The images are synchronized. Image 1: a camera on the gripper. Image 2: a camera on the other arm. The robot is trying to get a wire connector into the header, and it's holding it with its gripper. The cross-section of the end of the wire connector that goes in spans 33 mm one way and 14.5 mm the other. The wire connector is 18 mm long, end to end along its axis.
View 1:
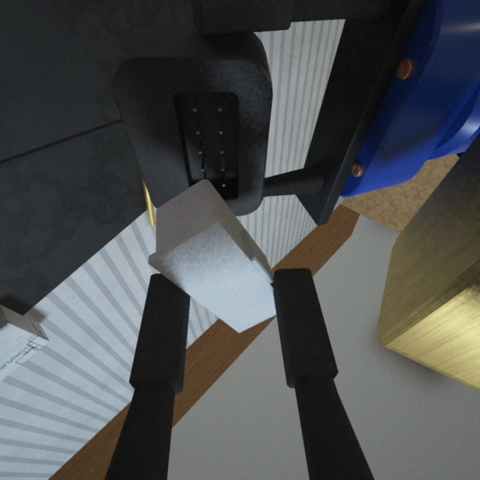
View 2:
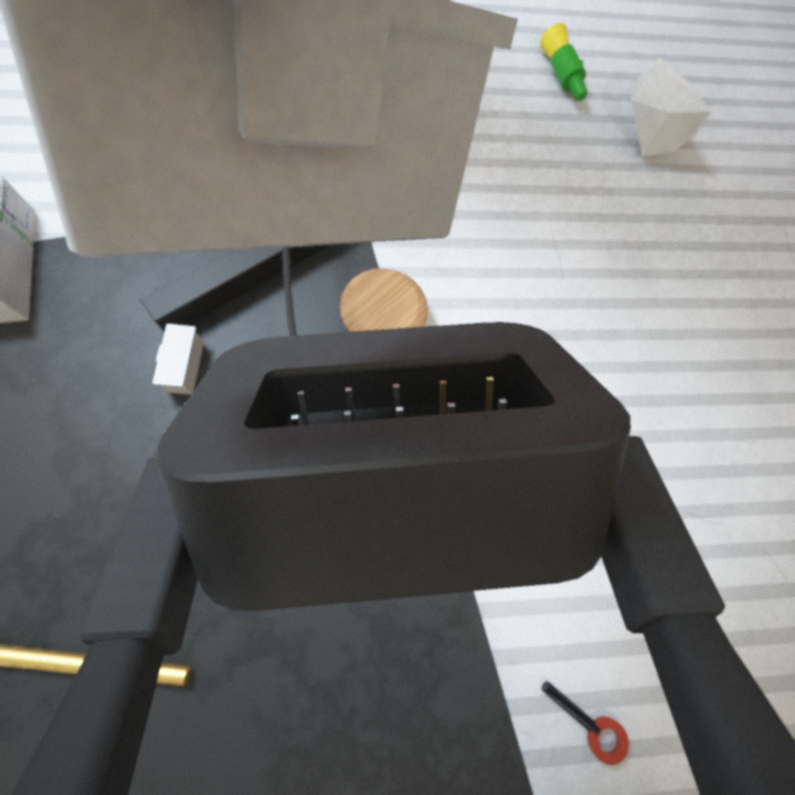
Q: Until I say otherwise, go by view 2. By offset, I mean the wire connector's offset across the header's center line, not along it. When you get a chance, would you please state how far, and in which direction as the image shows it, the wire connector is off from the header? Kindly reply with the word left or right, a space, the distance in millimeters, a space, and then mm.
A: left 11.0 mm
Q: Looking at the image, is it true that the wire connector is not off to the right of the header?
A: Yes
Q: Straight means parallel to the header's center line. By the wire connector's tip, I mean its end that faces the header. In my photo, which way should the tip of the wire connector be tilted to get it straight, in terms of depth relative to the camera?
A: Toward the camera
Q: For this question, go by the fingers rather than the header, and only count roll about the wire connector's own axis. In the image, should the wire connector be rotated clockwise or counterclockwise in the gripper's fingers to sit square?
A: clockwise
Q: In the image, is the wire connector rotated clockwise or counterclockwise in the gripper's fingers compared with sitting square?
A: counterclockwise
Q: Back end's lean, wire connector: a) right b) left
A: a
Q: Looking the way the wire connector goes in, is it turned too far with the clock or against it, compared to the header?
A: Against it
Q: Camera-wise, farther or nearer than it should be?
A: Nearer
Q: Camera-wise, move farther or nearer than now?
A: Farther
